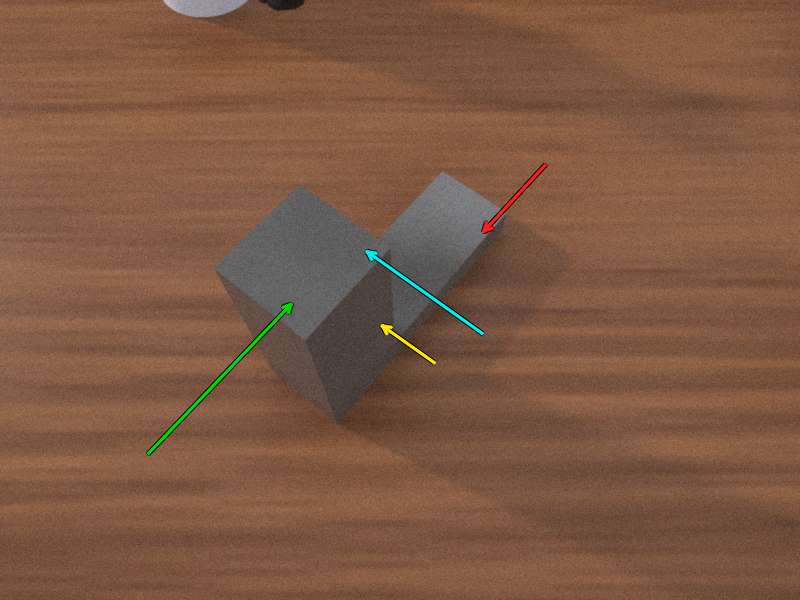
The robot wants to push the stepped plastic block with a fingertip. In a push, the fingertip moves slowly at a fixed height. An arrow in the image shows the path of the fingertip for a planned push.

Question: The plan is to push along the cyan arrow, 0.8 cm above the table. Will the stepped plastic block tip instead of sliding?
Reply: No
